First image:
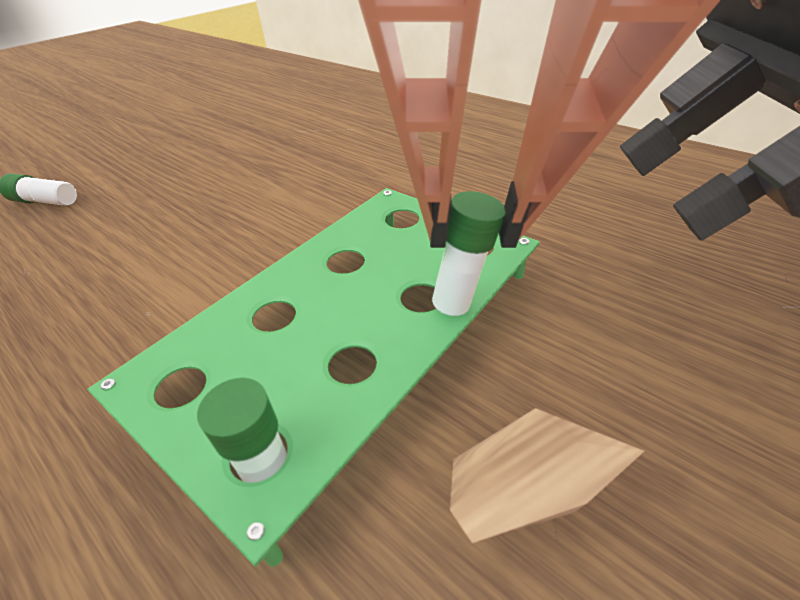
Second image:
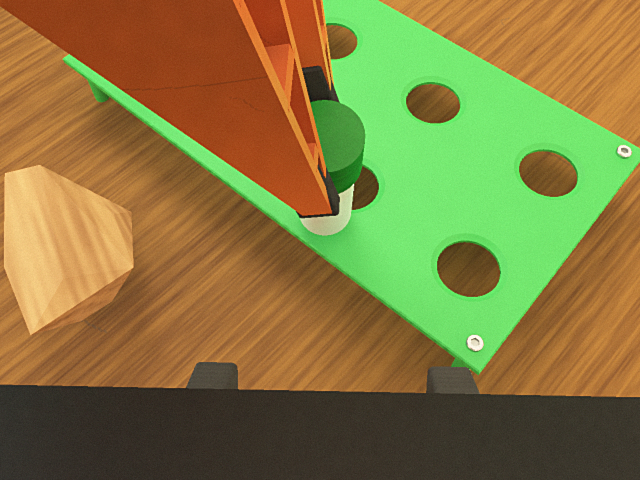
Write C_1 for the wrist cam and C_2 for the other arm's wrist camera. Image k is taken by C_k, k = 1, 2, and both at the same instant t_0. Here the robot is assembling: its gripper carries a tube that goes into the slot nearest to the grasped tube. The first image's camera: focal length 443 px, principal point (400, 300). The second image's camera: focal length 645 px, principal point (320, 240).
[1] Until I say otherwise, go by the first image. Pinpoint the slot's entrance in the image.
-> (421, 295)
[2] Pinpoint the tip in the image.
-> (450, 303)
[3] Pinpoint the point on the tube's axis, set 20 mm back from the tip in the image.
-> (461, 264)
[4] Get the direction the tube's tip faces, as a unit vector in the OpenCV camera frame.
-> [-0.13, 0.72, 0.68]
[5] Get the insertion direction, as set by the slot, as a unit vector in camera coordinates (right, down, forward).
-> [0.05, 0.73, 0.68]
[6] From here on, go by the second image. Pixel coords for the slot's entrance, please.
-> (349, 183)
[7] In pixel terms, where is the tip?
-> (324, 212)
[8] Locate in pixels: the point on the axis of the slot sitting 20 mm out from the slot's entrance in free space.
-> (352, 141)
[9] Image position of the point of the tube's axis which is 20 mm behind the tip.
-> (324, 183)
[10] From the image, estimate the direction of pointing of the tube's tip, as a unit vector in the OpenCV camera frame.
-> [0.01, 0.34, 0.94]
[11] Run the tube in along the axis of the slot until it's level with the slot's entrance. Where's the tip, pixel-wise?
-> (324, 214)
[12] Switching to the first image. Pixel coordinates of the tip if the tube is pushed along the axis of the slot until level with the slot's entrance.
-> (450, 306)
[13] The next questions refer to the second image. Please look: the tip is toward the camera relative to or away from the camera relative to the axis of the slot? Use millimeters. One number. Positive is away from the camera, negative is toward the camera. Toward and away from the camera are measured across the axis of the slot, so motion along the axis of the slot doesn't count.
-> -11
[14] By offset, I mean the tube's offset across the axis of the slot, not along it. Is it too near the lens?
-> Yes
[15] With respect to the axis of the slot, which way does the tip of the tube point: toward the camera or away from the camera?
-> Away
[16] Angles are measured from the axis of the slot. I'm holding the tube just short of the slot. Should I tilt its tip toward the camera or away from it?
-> Toward the camera.
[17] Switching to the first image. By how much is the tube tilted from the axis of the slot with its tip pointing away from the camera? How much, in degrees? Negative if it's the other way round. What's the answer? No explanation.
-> -1
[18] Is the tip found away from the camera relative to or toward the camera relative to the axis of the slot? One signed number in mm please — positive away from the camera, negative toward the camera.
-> -6
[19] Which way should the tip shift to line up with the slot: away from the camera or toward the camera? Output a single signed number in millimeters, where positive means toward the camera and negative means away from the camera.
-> -6
